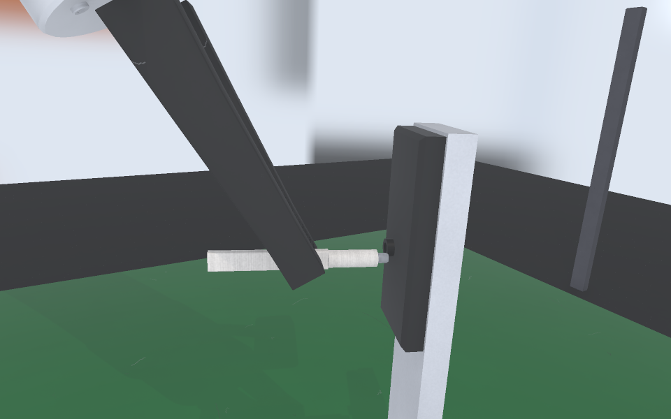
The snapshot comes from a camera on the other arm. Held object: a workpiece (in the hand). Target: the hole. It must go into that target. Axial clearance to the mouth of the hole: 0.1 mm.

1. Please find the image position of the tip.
(387, 257)
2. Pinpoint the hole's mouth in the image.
(385, 247)
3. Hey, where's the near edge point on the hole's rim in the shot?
(386, 247)
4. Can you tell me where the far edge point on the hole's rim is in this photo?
(383, 247)
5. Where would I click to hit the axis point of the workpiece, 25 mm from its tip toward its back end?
(326, 258)
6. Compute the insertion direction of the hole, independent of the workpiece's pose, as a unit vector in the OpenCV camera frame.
[0.99, 0.00, 0.15]
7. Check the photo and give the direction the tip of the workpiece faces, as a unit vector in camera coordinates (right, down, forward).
[0.99, 0.00, 0.15]
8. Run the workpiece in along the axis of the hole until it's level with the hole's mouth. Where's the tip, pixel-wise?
(388, 257)
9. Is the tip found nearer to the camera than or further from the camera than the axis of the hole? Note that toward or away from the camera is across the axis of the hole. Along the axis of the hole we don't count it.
Nearer
